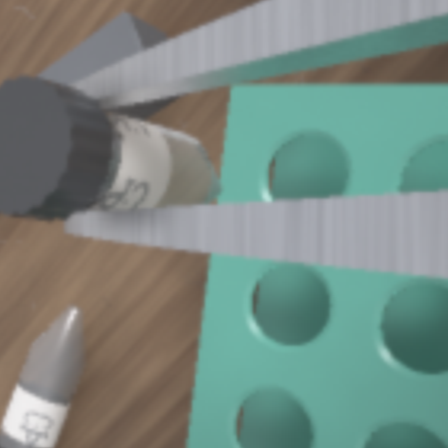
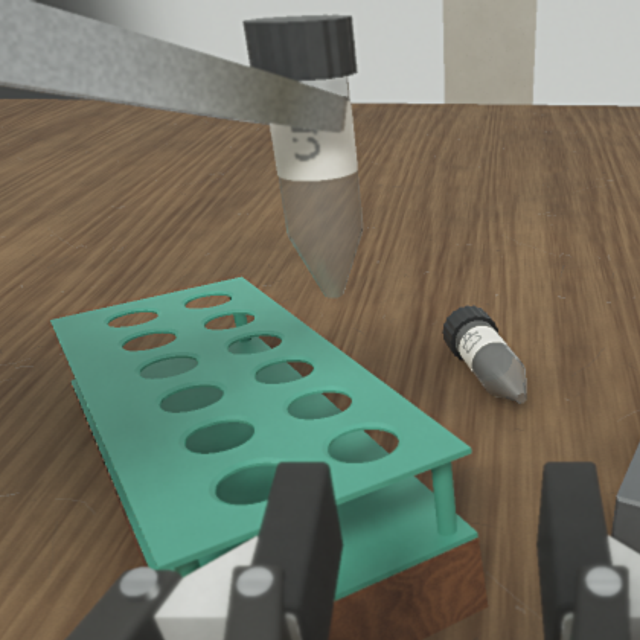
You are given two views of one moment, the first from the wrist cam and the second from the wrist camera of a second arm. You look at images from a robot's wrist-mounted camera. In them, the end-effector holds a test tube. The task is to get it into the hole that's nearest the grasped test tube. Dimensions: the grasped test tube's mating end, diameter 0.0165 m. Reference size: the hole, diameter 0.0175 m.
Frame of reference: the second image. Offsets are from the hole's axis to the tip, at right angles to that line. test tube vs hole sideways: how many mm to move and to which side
1.5 mm, right

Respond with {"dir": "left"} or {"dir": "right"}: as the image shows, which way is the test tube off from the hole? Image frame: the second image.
{"dir": "left"}

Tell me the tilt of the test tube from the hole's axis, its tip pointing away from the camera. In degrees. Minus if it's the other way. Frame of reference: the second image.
2.6

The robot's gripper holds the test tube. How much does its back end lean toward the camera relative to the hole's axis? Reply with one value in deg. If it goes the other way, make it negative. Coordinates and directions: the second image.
2.6

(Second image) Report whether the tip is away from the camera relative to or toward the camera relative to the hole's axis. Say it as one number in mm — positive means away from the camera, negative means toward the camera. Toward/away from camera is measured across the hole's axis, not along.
4.6

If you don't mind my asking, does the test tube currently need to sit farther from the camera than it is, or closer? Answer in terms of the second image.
closer
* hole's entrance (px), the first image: (304, 176)
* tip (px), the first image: (211, 188)
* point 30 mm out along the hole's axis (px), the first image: (233, 165)
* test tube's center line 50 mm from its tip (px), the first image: (40, 151)
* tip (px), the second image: (333, 294)
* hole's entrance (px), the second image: (363, 441)
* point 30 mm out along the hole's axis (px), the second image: (345, 327)
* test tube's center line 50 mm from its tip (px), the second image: (302, 52)
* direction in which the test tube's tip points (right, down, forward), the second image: [0.03, 0.86, 0.50]
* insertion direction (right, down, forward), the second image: [0.06, 0.88, 0.47]
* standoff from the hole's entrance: 36.3 mm
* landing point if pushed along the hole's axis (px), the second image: (355, 433)
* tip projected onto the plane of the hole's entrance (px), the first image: (300, 199)
